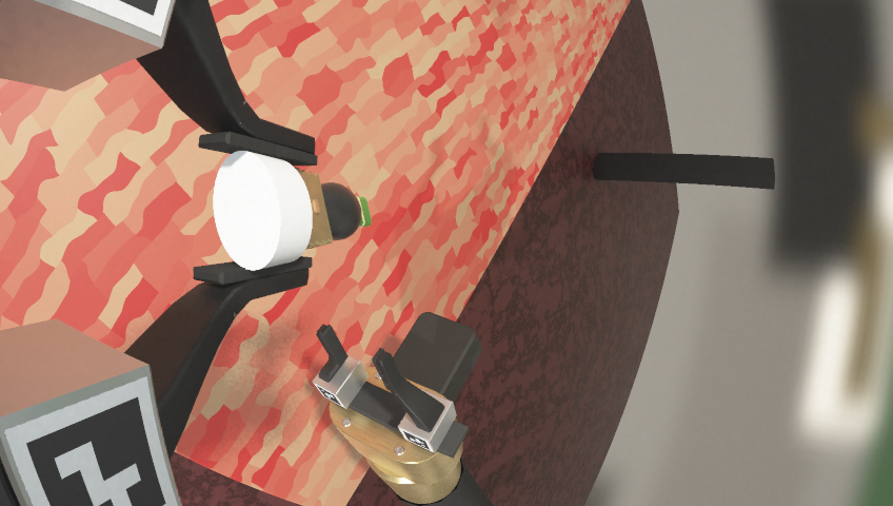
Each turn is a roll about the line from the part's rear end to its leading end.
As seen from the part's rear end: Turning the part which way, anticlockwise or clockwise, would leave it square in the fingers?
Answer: clockwise
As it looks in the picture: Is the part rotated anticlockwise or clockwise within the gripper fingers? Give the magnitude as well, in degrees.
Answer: anticlockwise, 17°
